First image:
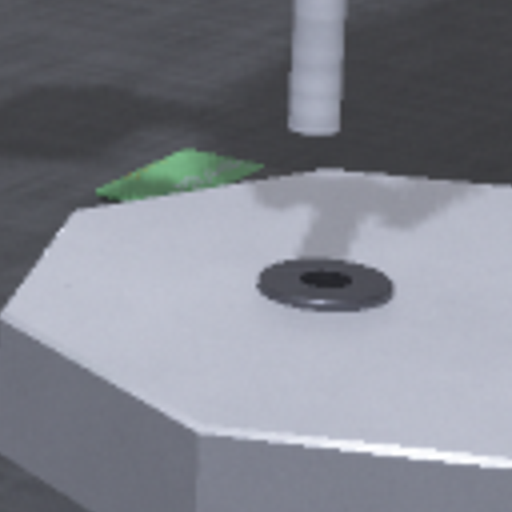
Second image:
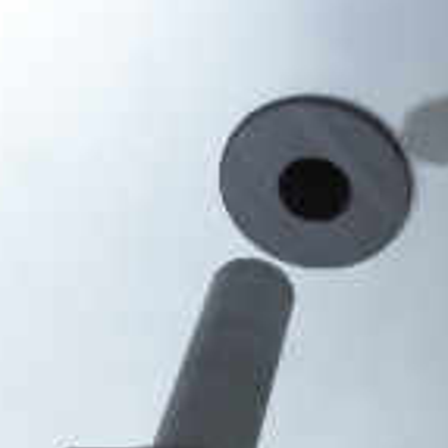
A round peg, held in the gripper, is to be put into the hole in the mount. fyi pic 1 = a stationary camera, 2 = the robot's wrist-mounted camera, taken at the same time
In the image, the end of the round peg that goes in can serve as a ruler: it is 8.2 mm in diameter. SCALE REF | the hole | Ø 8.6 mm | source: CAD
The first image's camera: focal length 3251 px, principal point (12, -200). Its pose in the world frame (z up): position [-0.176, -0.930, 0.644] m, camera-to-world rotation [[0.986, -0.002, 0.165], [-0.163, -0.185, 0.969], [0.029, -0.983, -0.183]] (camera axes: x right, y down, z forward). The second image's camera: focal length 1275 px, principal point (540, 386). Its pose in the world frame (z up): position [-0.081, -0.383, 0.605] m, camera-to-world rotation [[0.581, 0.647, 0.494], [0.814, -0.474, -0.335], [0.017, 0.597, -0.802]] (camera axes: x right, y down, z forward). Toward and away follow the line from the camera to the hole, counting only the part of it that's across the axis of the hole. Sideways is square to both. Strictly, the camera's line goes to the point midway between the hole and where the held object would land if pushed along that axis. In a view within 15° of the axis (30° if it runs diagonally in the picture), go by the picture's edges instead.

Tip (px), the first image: (314, 127)
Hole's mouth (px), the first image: (325, 279)
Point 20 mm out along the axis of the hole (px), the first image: (331, 160)
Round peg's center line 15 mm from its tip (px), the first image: (318, 36)
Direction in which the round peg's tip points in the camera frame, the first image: [-0.03, 0.98, 0.18]
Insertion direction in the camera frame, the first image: [-0.03, 0.98, 0.18]
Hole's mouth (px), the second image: (314, 190)
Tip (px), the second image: (253, 293)
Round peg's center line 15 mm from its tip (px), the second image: (225, 383)
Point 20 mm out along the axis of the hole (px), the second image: (290, 281)
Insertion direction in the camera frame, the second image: [-0.02, -0.60, 0.80]
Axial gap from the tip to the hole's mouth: 25.8 mm
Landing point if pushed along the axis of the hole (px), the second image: (290, 172)
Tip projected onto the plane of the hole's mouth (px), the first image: (306, 281)
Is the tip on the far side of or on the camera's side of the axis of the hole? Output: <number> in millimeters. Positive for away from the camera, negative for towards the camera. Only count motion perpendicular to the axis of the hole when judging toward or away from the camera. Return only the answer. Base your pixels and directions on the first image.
-1.6
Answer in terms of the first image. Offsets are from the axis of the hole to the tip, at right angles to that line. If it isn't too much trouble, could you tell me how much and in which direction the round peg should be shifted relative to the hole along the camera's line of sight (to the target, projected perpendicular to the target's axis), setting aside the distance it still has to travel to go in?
1.6 mm away from the camera
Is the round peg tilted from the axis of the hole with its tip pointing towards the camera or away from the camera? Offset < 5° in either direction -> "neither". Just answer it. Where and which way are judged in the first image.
neither
